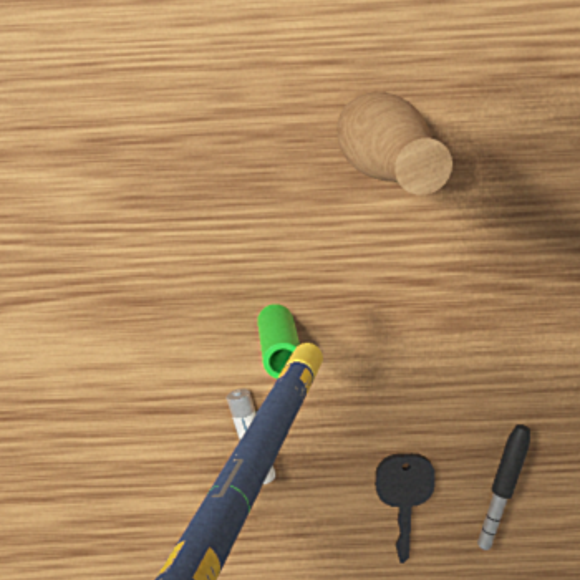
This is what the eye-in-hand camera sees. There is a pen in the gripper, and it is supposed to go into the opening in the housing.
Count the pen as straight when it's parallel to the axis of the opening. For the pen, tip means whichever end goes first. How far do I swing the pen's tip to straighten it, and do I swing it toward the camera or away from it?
8.7°, toward the camera
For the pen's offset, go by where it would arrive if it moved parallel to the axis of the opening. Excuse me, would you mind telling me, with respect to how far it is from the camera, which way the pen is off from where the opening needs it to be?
Too near the camera
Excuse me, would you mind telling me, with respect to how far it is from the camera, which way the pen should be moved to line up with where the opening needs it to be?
Farther from the camera
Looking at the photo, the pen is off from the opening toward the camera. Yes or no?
Yes
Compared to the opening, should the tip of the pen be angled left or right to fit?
Left.
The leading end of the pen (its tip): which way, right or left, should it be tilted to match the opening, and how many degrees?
Left, 15.5°
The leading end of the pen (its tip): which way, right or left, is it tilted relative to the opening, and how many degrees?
Right, 15.5°
